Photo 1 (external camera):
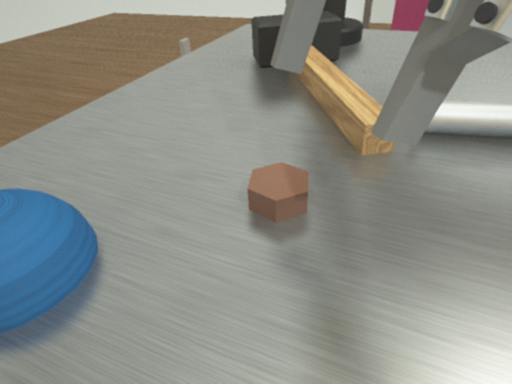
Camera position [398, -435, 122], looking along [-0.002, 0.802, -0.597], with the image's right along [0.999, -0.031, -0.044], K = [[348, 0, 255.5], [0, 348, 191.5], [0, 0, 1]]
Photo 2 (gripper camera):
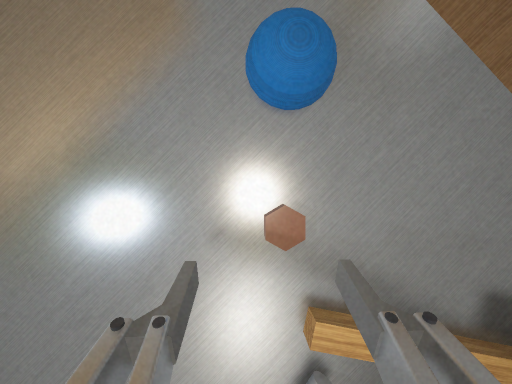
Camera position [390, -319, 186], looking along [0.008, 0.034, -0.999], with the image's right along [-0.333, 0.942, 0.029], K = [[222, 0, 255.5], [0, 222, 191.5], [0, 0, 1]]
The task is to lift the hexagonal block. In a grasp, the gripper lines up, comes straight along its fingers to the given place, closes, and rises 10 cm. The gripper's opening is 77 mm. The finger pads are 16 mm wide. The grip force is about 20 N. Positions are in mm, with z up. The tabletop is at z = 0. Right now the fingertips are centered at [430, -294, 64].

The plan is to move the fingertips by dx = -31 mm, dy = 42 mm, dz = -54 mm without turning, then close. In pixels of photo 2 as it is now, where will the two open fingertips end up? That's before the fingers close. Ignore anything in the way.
[276, 227] and [371, 226]

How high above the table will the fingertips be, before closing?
10 mm

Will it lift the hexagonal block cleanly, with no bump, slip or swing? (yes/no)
no

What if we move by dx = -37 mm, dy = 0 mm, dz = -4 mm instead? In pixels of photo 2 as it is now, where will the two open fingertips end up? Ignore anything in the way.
[221, 208] and [356, 207]

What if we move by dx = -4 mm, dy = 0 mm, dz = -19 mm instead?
[206, 256] and [327, 254]

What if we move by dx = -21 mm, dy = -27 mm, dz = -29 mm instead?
[180, 214] and [293, 214]

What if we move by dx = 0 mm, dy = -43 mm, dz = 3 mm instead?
[119, 248] and [264, 247]
